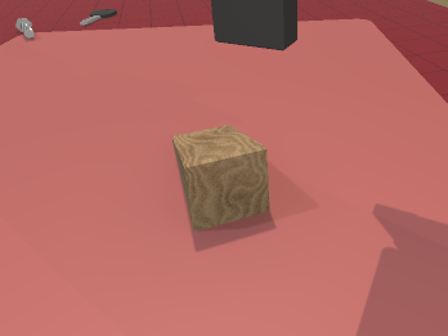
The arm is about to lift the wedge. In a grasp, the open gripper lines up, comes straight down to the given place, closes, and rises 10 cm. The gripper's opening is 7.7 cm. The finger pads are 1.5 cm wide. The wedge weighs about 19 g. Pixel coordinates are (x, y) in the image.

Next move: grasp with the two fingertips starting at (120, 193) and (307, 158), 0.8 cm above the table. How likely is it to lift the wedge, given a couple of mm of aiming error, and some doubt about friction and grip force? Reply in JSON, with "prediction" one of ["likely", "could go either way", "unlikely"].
{"prediction": "likely"}
